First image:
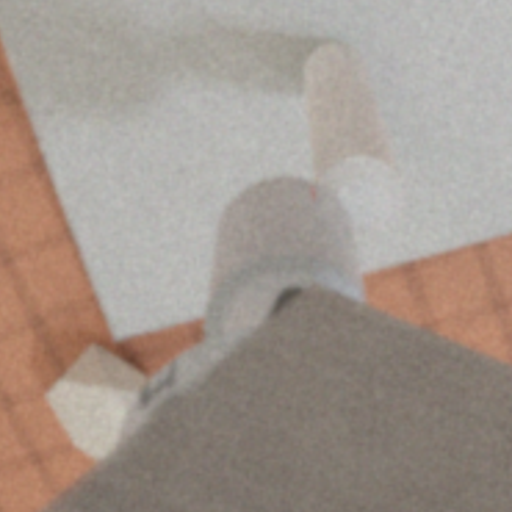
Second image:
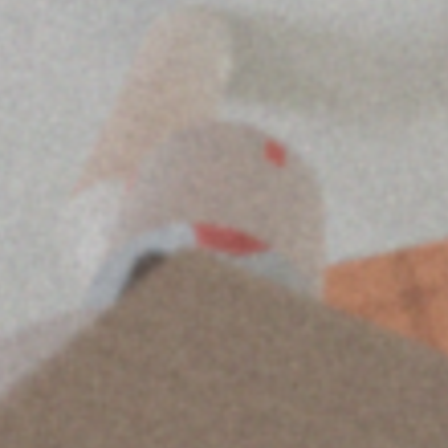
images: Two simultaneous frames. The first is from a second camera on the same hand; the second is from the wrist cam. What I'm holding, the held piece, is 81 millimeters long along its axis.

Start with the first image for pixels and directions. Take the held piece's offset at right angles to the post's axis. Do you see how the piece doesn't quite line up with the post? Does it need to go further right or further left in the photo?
It needs to go further right.

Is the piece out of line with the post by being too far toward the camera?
No
